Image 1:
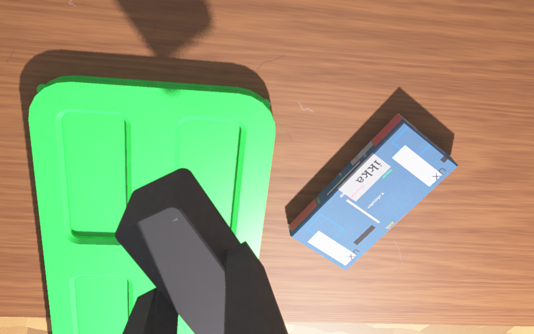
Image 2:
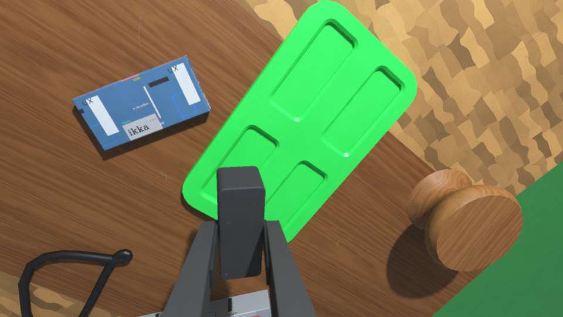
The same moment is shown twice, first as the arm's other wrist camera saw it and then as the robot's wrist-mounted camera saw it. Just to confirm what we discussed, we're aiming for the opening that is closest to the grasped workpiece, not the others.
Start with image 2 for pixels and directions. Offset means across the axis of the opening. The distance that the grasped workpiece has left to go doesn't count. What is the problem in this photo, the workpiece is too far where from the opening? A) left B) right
A
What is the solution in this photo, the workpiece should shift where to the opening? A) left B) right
B
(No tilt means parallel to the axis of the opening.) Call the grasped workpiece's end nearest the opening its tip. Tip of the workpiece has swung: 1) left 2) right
1
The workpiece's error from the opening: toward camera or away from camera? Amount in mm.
Away from camera, 5.2 mm.
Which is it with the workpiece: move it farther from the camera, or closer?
Move it closer to the camera, 5.2 mm.
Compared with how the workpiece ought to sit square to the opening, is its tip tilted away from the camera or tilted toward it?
Toward it
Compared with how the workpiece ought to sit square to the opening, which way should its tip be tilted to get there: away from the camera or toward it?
Away from the camera
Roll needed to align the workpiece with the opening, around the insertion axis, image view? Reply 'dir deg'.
cw 34.6
